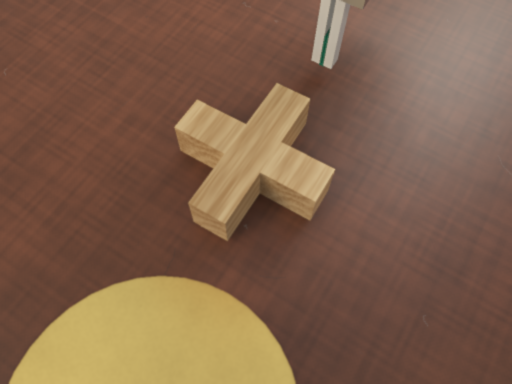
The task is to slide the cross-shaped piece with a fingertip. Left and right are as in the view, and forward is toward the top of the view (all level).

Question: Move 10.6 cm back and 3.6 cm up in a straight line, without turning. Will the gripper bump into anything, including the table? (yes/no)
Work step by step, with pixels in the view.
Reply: Path of the gripper's tip: (324, 61) to (350, 181)
Height above the table: 0.7 cm to 4.3 cm
Nothing is in the way.
Answer: no
